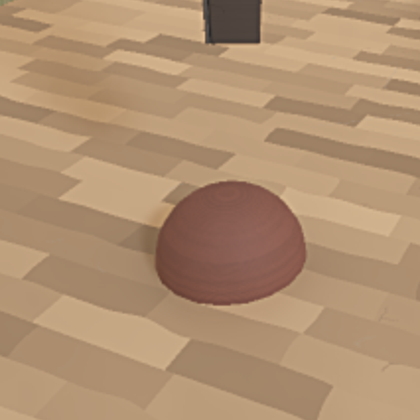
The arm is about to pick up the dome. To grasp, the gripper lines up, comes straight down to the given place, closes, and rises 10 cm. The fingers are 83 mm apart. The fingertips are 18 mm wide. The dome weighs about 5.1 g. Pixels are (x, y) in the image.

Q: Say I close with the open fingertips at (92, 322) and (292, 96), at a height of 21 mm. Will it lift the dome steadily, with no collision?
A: No.
